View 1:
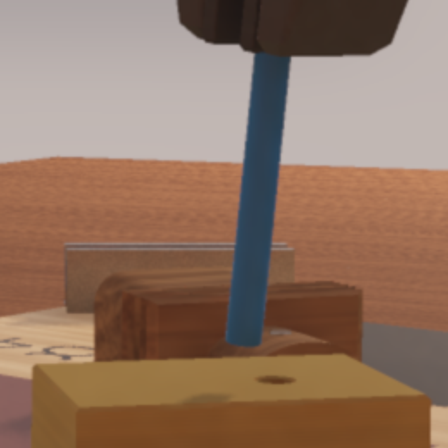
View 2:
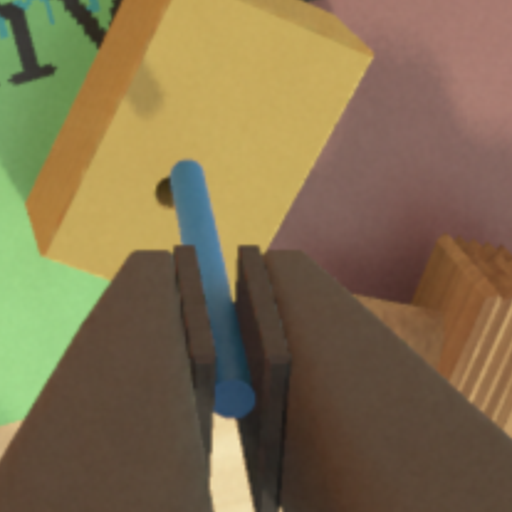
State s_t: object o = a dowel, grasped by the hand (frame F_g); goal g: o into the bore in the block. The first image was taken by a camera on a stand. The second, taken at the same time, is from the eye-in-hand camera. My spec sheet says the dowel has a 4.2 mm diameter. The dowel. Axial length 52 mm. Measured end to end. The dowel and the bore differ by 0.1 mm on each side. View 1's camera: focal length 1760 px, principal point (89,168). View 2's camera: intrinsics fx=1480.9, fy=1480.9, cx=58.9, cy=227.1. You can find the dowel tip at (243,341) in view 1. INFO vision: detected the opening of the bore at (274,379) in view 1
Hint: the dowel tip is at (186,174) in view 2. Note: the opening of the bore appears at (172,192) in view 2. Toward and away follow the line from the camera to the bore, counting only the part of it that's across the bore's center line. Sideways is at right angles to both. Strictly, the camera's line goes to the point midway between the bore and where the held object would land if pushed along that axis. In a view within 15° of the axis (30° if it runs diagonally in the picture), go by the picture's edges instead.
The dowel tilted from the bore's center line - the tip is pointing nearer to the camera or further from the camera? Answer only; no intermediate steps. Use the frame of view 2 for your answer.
further
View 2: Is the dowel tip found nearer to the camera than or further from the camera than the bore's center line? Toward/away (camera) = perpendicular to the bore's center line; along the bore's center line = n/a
nearer
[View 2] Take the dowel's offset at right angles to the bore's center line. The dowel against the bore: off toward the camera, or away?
toward the camera
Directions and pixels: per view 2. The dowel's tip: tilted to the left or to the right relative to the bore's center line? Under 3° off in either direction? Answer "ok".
right
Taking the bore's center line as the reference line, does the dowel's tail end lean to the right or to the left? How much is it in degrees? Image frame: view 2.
7° left
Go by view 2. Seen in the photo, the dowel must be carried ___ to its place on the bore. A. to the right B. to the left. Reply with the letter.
B
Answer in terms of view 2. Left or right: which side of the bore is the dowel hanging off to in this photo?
right
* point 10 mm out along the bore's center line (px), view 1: (276,294)
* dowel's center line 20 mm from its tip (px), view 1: (260,171)
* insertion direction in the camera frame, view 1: [-0.01, 1.00, 0.07]
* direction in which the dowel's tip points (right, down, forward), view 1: [-0.08, 0.98, 0.19]
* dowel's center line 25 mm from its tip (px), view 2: (205,266)
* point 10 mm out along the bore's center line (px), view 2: (189,226)
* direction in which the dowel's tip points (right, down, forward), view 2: [0.00, -0.42, 0.91]
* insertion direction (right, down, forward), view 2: [-0.14, -0.43, 0.89]
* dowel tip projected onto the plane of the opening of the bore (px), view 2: (178,159)
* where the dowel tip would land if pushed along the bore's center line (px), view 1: (242,383)
